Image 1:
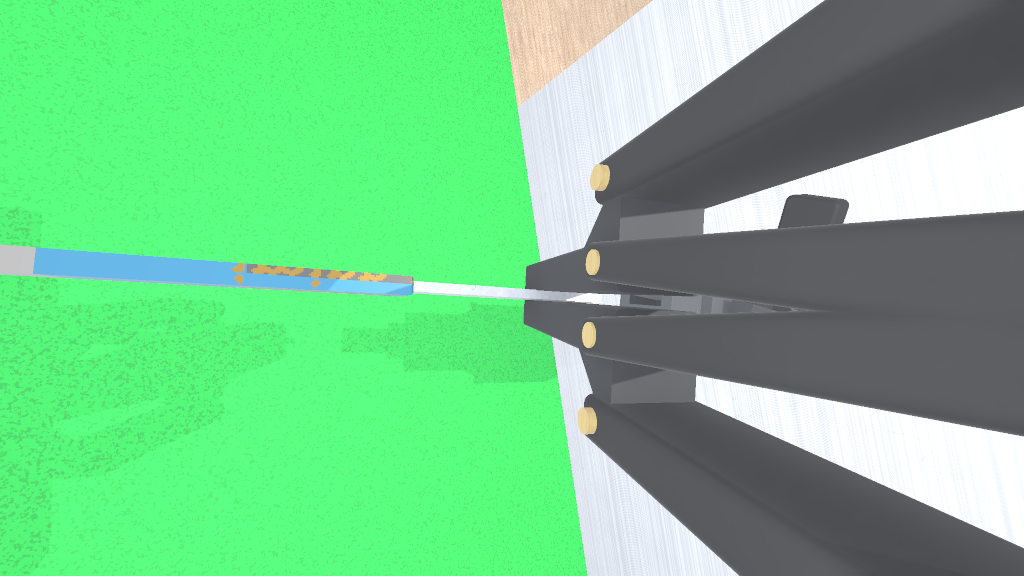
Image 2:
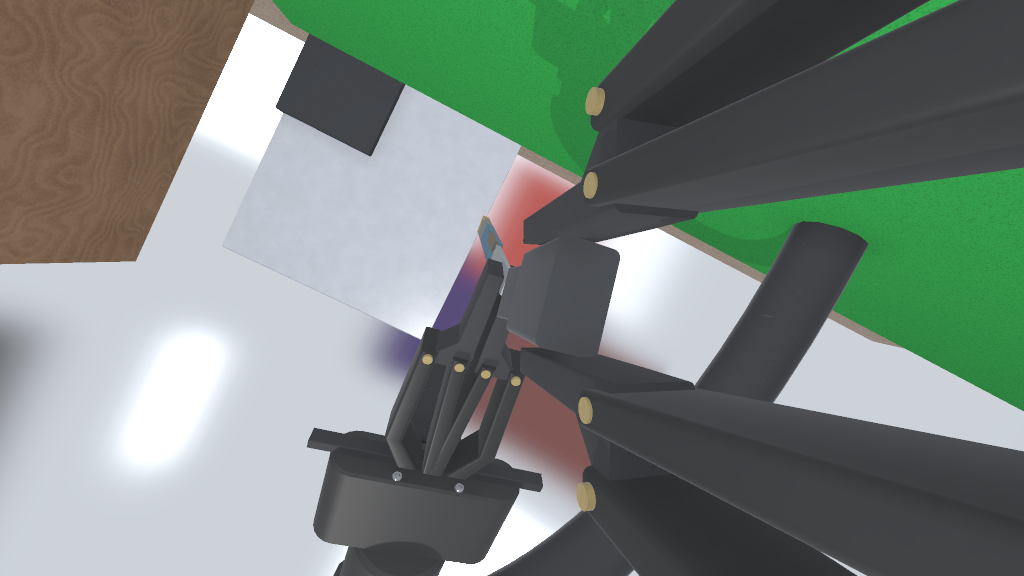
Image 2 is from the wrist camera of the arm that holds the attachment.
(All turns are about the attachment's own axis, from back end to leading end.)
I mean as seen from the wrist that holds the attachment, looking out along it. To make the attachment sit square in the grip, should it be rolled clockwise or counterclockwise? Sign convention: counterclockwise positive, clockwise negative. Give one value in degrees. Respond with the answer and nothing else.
13
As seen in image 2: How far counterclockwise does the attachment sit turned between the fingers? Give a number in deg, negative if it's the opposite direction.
-13
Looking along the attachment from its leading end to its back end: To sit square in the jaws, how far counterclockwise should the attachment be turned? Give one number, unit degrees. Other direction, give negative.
-13
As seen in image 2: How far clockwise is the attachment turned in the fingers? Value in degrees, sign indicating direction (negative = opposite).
13
